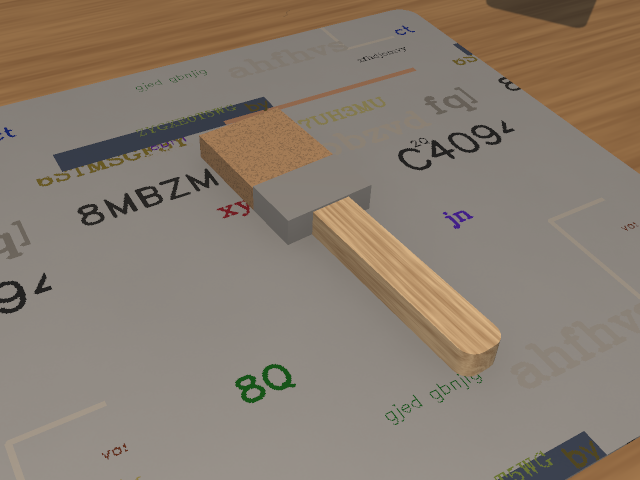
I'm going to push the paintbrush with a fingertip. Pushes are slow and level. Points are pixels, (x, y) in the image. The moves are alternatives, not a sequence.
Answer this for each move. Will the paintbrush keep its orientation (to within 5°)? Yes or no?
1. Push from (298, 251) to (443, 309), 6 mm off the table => No
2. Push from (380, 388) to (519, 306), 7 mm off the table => No
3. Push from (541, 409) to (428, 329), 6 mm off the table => Yes
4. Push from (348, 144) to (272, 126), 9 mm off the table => No
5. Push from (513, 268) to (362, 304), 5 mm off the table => No
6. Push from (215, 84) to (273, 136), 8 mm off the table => Yes
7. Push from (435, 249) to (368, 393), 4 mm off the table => No
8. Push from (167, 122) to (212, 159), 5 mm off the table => Yes
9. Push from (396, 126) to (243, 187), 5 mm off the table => No
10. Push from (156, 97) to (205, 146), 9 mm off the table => Yes
